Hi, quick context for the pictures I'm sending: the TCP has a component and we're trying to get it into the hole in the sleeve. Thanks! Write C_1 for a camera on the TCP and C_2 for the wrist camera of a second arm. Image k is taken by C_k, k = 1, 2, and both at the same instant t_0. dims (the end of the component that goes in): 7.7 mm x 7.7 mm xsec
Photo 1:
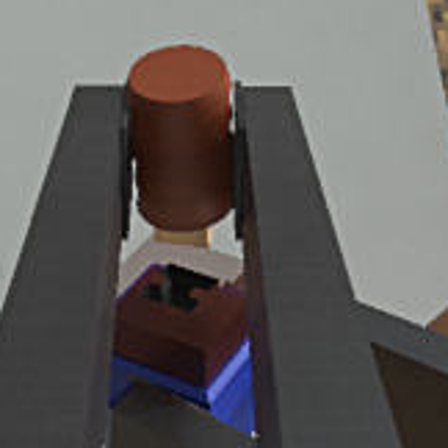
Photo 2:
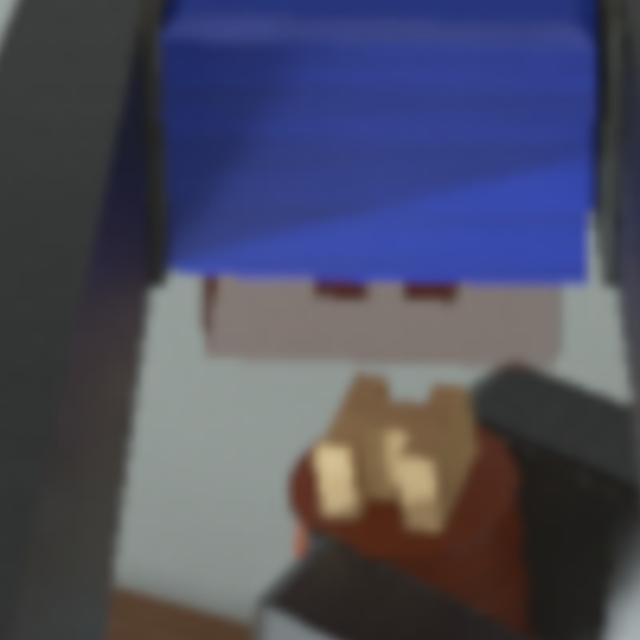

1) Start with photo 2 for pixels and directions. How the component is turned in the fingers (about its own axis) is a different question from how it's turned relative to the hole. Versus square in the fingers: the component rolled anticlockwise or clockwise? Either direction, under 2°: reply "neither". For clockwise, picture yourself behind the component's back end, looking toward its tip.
clockwise
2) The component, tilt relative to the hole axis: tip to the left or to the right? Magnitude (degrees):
6° left
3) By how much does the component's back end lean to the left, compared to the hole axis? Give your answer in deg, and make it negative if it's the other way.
-6
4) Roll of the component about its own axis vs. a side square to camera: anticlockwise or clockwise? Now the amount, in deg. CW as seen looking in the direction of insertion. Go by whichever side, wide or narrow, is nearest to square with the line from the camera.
23° anticlockwise
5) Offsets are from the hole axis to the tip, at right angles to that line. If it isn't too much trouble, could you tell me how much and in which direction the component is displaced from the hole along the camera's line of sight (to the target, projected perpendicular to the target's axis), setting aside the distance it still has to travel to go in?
2.0 mm toward the camera
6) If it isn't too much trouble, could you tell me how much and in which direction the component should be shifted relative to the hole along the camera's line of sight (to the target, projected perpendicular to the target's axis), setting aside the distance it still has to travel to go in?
2.0 mm away from the camera
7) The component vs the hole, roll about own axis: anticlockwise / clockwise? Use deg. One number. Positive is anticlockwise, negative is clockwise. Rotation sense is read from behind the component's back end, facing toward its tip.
16
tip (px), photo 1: (188,228)
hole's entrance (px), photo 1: (178,286)
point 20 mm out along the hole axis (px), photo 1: (176,167)
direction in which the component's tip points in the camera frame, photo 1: [0.04, 0.86, 0.51]
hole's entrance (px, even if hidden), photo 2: (389,256)
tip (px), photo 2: (392,415)
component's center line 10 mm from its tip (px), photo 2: (408,537)
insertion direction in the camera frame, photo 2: [-0.01, -0.89, -0.46]
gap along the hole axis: 10.8 mm
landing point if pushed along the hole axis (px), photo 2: (392,276)
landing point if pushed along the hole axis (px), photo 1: (189,291)
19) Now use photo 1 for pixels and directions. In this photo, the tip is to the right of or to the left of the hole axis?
right
